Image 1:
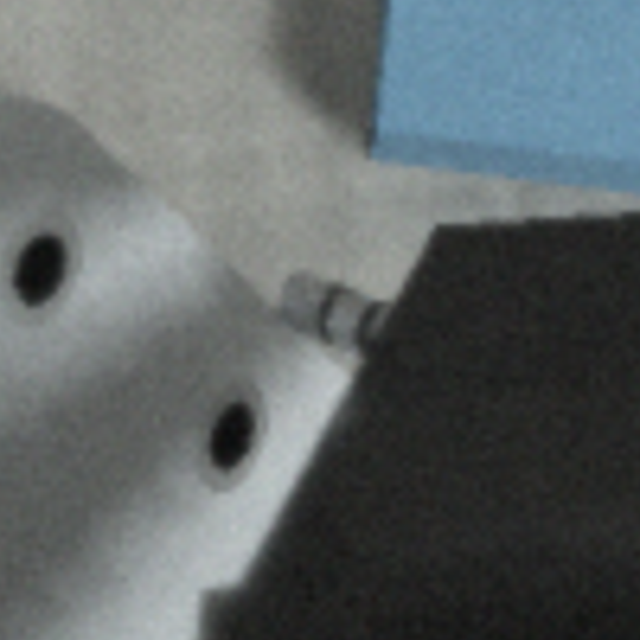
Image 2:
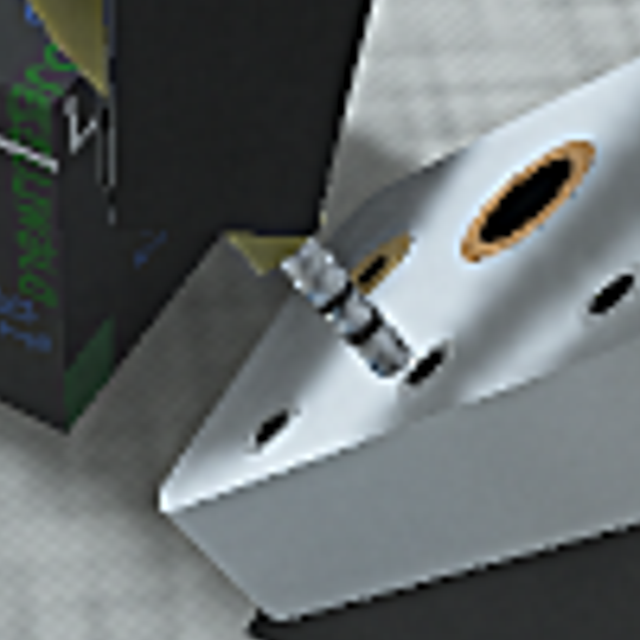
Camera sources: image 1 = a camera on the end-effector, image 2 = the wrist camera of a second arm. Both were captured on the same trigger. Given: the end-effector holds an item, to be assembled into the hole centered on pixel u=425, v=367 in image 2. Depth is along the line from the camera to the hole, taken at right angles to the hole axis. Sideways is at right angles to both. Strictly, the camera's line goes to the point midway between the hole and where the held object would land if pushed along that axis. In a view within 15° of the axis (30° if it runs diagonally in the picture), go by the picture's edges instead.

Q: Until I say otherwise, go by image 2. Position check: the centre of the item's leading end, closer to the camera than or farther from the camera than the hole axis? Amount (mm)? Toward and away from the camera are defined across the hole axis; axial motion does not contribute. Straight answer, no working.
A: 10.1 mm closer
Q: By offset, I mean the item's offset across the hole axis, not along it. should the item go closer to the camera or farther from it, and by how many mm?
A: farther from the camera, 10.1 mm
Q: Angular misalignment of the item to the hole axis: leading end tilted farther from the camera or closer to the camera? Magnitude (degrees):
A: 0°
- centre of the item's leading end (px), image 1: (291, 296)
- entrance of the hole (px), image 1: (232, 436)
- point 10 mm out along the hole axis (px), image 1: (341, 485)
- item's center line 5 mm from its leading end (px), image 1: (345, 318)
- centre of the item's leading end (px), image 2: (399, 367)
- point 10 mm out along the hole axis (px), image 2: (349, 287)
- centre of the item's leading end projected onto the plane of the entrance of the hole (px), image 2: (440, 411)
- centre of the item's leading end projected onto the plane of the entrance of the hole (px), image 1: (235, 275)
